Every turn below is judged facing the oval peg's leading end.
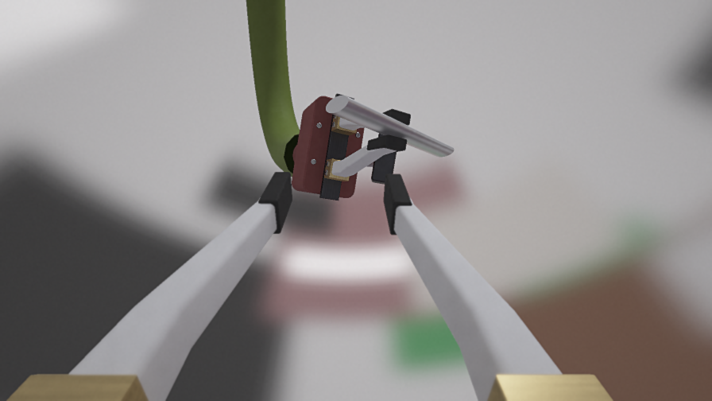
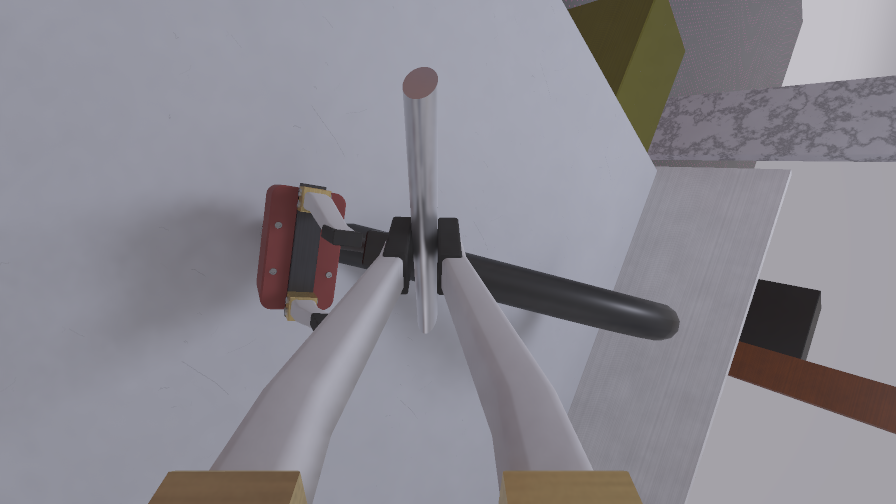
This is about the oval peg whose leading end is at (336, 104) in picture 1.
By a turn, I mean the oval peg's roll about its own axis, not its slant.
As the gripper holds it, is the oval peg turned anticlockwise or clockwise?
anticlockwise
